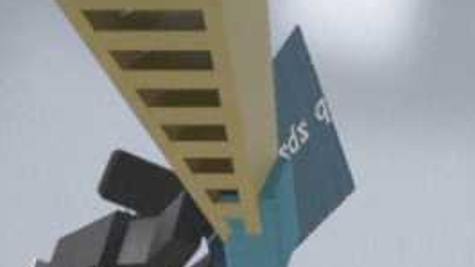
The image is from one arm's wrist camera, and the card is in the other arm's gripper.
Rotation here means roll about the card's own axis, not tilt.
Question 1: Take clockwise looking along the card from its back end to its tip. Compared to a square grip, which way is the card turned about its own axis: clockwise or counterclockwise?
Clockwise

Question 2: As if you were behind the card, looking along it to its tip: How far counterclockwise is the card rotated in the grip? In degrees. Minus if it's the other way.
-26

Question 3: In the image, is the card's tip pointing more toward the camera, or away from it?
Toward
